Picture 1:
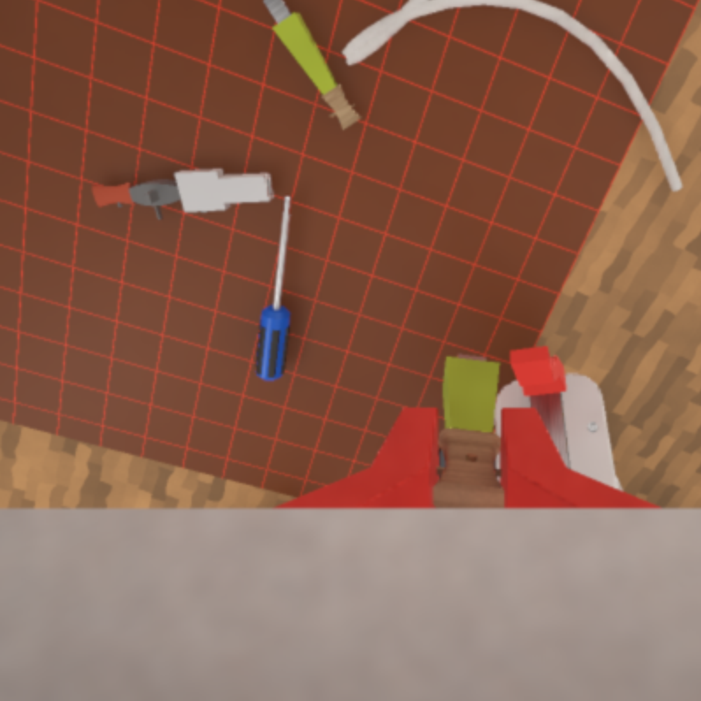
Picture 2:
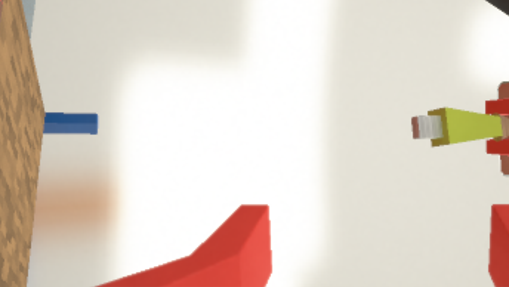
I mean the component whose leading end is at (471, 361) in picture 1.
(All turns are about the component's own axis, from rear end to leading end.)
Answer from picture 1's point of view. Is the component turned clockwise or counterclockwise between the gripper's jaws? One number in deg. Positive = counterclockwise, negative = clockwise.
-7

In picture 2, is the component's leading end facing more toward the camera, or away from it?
toward
